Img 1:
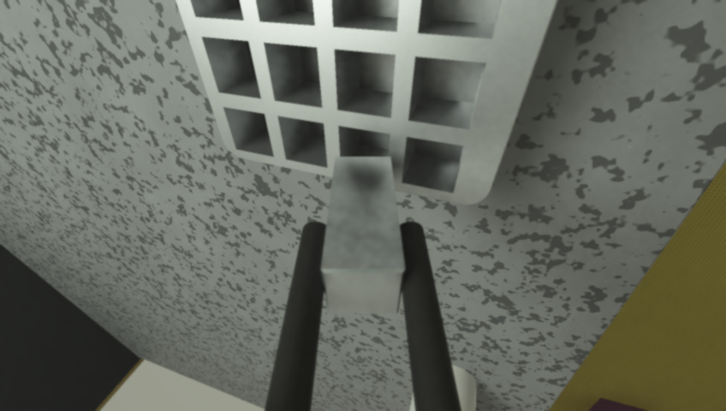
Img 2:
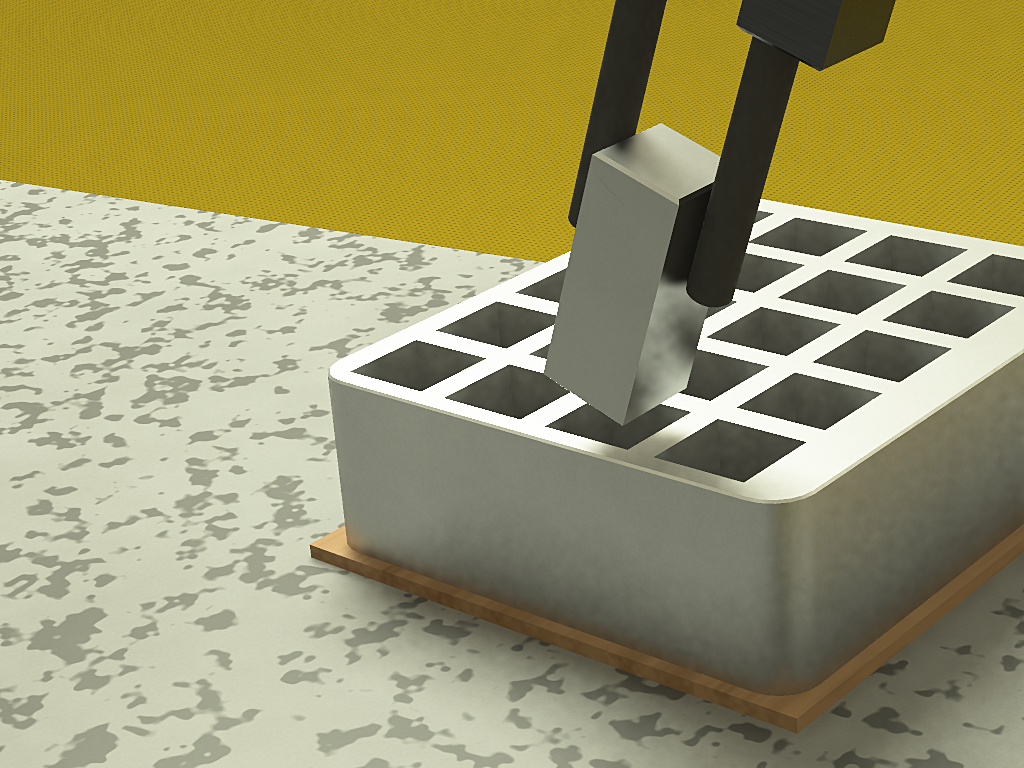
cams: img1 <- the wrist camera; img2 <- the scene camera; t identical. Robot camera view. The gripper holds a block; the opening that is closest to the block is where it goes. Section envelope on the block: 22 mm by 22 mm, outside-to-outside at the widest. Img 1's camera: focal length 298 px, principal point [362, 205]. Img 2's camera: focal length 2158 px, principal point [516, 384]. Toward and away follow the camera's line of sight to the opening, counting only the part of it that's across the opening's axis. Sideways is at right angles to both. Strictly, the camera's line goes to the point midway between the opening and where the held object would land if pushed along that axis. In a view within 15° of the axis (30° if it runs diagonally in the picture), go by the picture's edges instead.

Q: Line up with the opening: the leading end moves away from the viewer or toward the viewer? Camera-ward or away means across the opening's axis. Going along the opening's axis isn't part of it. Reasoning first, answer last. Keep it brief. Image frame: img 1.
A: Img 1: leading end at [363, 178], opening at [363, 153]
Img 2: leading end at [614, 383], opening at [618, 419]
Let g be the gap along the axis, d the offset away from img 1's camera, and s the offset to the right in img 1
s ≈ 5.5 mm
In img 1 it looks 8.5 mm out along the axis: 0.58 g + 0.81 d - 0.03 s = 8.5
In img 2 it looks 7.6 mm out along the axis: 0.91 g - 0.16 d - 0.37 s = 7.6
Solving: g = 11.1 mm, d = 2.8 mm
Answer: toward
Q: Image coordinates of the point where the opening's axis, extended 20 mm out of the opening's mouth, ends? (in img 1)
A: [346, 178]
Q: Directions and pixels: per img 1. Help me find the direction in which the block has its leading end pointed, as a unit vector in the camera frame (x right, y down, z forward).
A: [0.00, -0.66, 0.75]
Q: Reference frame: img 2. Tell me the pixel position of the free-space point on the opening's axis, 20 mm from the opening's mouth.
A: [613, 333]
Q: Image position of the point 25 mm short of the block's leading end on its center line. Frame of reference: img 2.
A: [638, 287]
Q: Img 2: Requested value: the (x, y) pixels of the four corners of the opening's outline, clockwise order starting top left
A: [544, 426], [609, 390], [691, 412], [627, 449]
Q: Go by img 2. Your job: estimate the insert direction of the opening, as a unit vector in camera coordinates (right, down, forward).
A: [0.07, 0.92, 0.39]
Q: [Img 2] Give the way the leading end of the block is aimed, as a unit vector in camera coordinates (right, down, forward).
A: [-0.17, 0.79, 0.59]
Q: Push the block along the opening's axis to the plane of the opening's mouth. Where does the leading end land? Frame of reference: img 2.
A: [617, 430]
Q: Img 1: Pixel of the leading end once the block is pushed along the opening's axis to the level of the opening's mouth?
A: [371, 164]
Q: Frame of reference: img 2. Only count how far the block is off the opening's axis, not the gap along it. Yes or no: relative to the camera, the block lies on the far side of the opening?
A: No
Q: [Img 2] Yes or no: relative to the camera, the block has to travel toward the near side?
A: No
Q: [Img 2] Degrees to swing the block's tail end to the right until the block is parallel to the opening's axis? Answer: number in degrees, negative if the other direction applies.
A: -14
